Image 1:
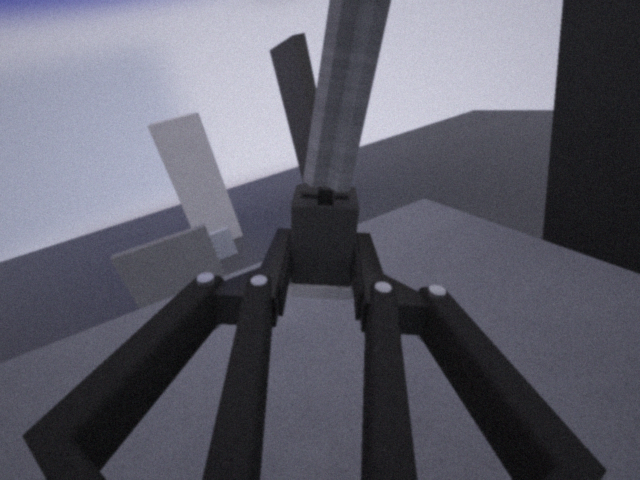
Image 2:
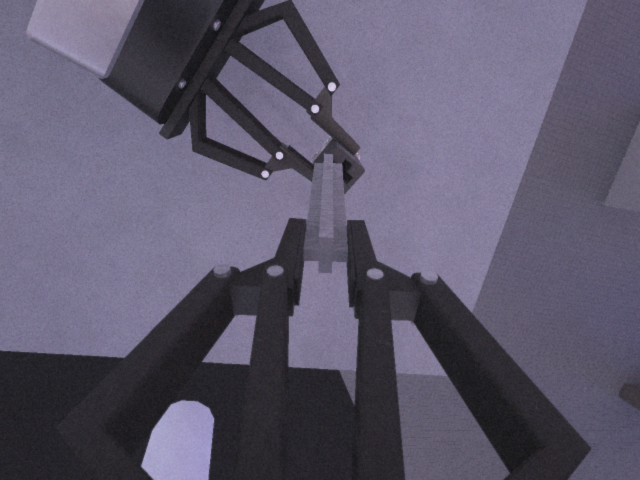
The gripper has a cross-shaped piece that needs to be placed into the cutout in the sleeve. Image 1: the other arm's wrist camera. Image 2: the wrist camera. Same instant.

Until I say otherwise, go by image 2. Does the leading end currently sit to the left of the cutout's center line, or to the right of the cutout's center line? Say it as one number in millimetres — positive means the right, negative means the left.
-5.5
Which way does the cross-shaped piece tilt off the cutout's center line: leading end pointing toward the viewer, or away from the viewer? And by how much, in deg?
4° toward
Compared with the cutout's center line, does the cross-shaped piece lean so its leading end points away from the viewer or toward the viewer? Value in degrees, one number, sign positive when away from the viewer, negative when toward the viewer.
-4
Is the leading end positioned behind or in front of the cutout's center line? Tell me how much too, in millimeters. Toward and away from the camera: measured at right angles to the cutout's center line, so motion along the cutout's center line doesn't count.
7.9 mm in front
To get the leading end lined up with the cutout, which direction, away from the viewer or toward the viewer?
away
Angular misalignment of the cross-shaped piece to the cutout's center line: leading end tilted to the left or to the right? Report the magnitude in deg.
6° right
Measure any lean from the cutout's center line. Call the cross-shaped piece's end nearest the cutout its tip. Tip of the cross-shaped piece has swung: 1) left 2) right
2
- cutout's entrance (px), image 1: [325, 195]
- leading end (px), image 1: [327, 182]
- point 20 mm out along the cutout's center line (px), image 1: [328, 136]
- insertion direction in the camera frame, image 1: [-0.04, 0.88, 0.47]
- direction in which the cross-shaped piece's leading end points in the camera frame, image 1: [-0.16, 0.87, 0.47]
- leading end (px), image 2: [328, 167]
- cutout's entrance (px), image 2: [340, 173]
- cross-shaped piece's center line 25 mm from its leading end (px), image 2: [327, 185]
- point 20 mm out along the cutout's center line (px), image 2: [343, 183]
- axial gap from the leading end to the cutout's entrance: 8.0 mm
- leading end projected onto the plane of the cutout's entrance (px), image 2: [327, 163]
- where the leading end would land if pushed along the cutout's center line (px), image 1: [326, 206]
